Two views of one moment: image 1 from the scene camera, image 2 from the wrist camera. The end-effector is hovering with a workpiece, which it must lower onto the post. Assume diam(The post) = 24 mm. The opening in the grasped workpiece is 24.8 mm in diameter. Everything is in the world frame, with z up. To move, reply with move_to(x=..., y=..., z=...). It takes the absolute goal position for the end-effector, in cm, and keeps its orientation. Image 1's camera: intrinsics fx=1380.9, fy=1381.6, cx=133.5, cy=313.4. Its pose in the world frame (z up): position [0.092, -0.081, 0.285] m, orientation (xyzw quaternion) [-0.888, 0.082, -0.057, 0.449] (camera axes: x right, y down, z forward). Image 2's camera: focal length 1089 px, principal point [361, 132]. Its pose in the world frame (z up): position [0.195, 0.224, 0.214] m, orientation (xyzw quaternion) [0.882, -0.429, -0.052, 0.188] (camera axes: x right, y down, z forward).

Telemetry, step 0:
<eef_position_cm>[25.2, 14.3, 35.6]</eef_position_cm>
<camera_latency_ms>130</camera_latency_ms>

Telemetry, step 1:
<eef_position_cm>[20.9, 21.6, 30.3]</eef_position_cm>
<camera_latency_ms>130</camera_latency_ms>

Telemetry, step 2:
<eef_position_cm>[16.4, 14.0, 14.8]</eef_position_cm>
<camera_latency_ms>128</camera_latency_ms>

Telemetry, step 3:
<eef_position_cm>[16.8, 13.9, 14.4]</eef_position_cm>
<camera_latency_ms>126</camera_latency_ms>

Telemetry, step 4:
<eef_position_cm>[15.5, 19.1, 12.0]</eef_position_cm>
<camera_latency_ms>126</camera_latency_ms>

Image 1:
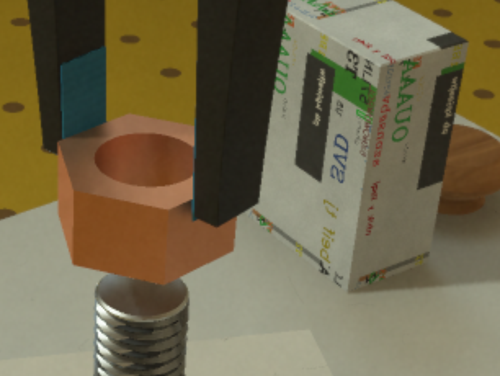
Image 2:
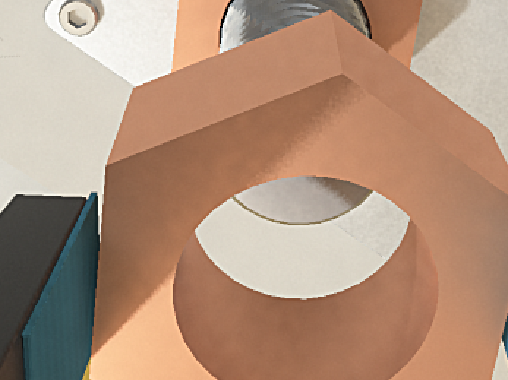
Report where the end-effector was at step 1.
[20.9, 21.6, 30.3]
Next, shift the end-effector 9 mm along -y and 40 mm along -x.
move_to(x=11.5, y=18.2, z=12.0)
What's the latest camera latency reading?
126 ms
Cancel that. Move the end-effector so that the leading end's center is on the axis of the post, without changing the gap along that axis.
move_to(x=15.5, y=19.1, z=12.0)
